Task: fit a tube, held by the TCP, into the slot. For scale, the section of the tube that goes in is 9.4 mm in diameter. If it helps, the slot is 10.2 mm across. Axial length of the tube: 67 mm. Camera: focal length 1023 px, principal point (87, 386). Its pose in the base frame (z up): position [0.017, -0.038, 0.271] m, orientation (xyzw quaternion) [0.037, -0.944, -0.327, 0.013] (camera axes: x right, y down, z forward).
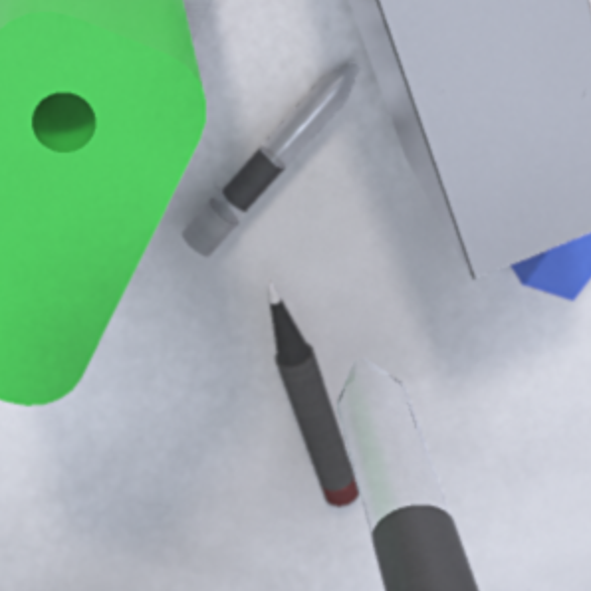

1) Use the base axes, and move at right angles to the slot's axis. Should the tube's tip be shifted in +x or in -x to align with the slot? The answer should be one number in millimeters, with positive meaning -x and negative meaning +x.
-43.6
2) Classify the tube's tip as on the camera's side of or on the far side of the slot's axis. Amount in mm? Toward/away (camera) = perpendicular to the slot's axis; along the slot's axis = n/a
far side, 28.5 mm
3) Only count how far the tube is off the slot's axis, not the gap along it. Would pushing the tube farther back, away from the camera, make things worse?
Yes
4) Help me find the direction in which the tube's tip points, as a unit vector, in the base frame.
[-0.03, 0.00, -1.00]
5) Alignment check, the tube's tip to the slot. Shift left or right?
left
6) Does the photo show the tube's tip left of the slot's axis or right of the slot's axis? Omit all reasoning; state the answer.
right
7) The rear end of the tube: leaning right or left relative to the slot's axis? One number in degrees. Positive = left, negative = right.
+1
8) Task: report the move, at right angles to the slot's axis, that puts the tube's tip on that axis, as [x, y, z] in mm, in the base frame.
[43.6, -16.3, 0.0]
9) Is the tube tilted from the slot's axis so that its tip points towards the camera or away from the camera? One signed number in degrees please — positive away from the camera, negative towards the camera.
+1
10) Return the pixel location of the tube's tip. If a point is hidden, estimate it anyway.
(360, 364)
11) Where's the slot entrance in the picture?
(63, 122)
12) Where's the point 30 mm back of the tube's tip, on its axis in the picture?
(408, 516)
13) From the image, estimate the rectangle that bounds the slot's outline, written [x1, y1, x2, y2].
[31, 91, 96, 152]
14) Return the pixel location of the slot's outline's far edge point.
(71, 152)
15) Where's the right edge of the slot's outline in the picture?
(95, 116)
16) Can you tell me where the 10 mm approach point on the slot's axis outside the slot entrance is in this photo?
(62, 150)
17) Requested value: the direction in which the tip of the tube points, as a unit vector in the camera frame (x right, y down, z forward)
[0.03, -0.61, 0.79]
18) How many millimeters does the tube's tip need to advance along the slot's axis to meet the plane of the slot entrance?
37.1 mm
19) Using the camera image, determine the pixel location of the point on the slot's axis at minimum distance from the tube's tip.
(58, 242)
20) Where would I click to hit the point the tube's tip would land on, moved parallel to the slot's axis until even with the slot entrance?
(314, 232)
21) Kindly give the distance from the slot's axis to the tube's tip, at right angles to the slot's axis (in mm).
46.6 mm
